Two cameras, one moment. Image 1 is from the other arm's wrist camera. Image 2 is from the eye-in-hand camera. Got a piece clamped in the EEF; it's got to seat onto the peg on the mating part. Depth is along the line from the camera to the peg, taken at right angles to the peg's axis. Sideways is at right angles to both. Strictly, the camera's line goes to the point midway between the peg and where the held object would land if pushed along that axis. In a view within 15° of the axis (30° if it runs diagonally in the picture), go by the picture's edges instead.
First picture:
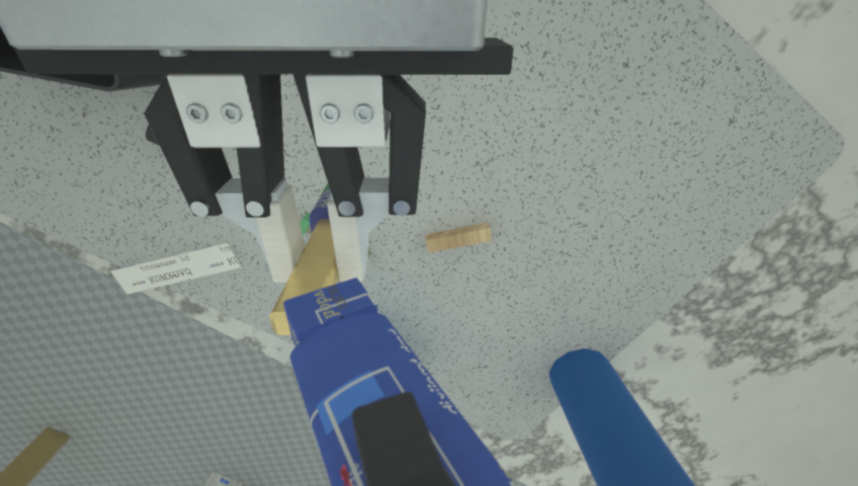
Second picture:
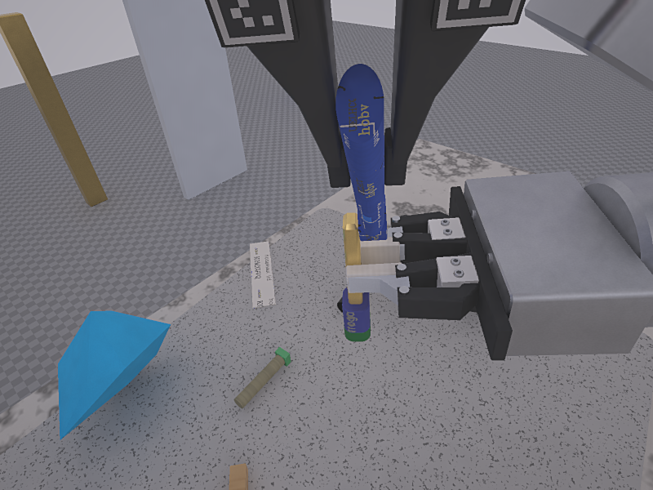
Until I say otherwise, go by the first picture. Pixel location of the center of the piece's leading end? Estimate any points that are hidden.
[325, 307]
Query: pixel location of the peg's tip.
[293, 328]
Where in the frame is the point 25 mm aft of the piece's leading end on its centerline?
[367, 386]
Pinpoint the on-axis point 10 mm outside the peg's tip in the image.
[281, 358]
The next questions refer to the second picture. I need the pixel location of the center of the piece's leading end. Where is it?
[372, 223]
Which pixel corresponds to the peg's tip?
[350, 218]
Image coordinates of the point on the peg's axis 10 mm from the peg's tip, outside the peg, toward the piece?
[349, 201]
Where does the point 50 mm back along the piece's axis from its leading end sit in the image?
[366, 165]
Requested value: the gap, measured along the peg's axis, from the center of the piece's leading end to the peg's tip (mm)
4.5 mm
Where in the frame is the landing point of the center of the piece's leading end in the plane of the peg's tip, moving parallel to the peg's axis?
[373, 230]
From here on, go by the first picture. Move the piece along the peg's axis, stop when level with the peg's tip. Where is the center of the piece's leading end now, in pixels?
[329, 295]
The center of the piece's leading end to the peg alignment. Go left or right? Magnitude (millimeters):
Left, 5.2 mm
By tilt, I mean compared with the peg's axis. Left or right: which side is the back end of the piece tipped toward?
Right
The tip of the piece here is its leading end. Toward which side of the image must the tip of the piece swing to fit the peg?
Right
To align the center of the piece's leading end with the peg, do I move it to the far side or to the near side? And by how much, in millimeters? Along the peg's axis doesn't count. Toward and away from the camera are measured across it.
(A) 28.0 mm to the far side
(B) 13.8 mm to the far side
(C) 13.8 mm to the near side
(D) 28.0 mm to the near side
B
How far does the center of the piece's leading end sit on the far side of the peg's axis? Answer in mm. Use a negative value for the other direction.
-13.8
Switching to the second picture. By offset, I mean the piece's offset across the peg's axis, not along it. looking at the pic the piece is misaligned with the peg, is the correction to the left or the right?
to the left
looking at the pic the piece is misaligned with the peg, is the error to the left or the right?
to the right
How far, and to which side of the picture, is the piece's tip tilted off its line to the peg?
3° to the right
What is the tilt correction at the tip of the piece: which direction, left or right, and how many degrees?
Left, 3°
